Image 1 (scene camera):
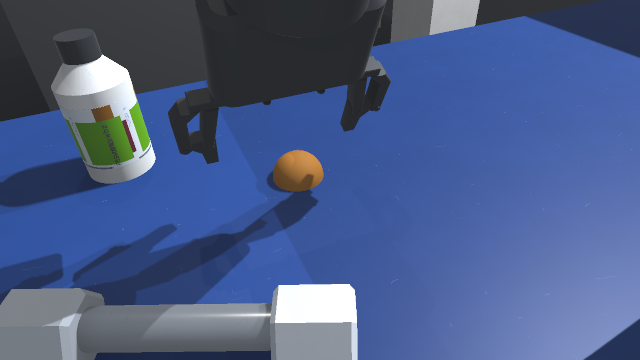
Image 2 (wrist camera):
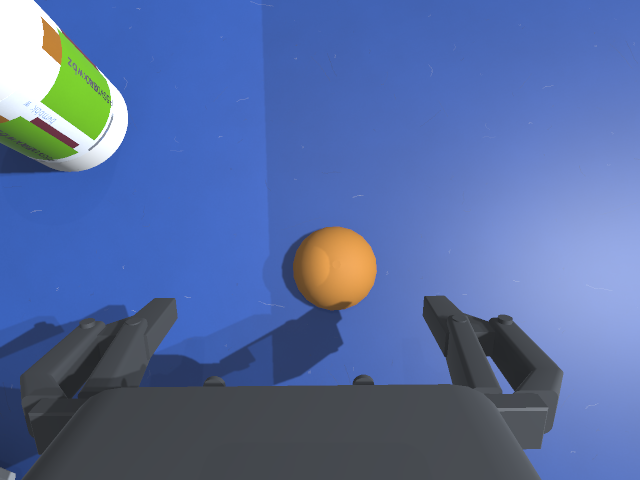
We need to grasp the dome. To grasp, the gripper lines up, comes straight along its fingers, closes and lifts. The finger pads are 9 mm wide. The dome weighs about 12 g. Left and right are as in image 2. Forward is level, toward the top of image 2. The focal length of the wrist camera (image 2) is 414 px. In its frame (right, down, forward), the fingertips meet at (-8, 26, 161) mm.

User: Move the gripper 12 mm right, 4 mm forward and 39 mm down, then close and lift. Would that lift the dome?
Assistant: No.
